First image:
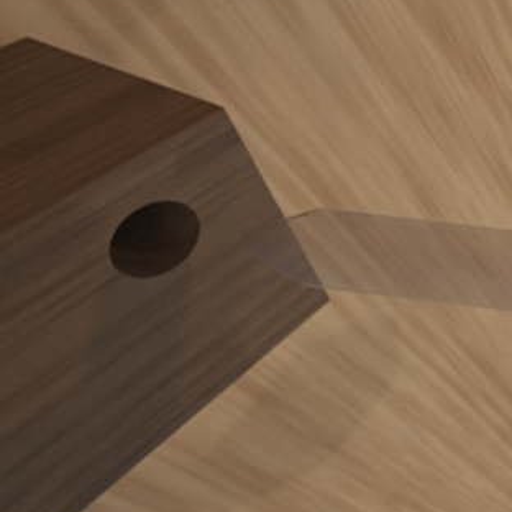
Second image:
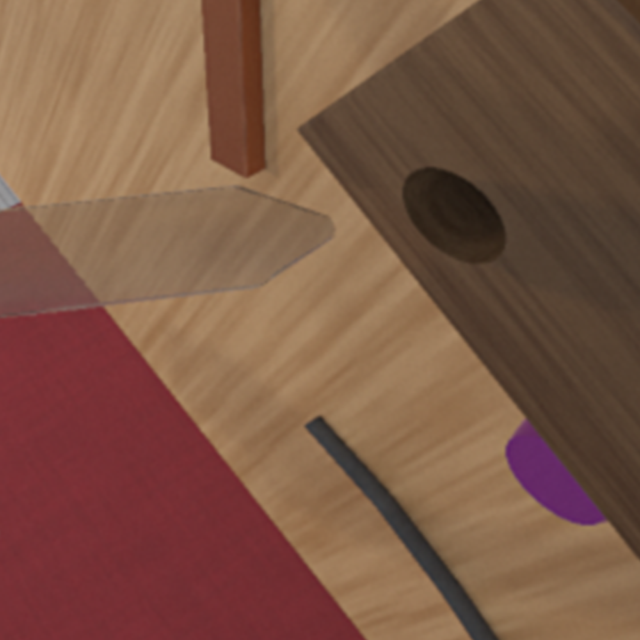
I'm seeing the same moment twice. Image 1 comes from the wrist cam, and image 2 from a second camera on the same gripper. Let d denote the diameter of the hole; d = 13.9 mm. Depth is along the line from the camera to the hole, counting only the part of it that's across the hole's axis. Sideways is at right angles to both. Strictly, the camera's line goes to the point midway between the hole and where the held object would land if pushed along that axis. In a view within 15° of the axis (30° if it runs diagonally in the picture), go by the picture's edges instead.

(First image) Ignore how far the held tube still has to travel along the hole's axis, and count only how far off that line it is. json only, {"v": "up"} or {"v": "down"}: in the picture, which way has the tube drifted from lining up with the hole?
{"v": "up"}

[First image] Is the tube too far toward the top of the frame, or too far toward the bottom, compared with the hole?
Too far toward the top

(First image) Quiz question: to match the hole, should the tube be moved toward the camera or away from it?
Toward it

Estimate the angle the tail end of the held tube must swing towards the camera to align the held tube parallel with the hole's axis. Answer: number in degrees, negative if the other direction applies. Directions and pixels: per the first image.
12

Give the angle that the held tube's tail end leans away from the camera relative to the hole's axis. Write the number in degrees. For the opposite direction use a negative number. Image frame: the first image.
12

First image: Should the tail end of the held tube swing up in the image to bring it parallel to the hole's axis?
No

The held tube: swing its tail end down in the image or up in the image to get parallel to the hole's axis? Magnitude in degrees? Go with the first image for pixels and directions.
15° down

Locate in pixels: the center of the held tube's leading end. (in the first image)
(247, 238)

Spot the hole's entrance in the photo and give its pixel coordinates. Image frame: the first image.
(156, 239)

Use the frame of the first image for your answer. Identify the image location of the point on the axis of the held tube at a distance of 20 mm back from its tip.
(363, 252)

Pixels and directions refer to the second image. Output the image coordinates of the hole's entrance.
(451, 215)

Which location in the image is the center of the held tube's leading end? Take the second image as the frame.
(326, 227)

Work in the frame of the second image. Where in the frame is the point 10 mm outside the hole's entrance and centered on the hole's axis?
(393, 248)

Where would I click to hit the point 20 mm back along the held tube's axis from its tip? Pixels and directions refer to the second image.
(184, 242)

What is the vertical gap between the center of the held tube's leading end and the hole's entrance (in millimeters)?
15.2

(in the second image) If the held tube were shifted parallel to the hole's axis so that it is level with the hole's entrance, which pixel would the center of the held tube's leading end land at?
(414, 178)

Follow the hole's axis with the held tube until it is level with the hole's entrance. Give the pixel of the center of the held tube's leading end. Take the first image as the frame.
(188, 212)
